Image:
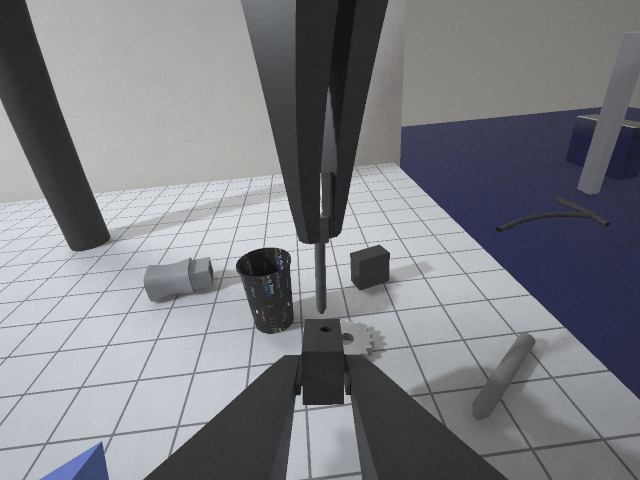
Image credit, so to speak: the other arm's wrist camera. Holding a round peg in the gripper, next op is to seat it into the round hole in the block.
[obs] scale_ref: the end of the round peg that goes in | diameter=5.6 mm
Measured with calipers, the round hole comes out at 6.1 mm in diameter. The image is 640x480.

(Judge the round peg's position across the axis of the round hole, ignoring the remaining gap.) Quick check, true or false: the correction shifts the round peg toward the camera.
True

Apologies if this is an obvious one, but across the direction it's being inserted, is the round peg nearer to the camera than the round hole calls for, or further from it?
further

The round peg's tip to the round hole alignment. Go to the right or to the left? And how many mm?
2 mm right

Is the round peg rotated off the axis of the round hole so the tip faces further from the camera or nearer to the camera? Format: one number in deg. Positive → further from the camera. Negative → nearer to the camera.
-1

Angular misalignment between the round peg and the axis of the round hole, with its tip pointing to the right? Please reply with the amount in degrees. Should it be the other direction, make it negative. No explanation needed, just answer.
1

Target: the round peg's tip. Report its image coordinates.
[321, 313]

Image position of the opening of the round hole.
[326, 329]

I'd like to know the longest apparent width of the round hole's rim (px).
12

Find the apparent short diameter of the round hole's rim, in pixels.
5

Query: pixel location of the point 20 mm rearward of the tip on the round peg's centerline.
[320, 276]

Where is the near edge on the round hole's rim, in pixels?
[326, 331]

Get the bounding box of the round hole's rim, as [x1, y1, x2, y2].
[320, 326, 332, 331]

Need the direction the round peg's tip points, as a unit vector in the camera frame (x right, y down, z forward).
[0.03, 0.98, 0.17]

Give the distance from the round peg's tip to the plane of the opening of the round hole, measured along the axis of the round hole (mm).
7

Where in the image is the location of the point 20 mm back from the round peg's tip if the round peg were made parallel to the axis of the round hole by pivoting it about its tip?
[321, 276]

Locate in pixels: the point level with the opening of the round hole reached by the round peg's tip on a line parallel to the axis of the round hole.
[321, 325]

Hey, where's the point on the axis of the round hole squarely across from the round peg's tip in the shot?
[326, 316]
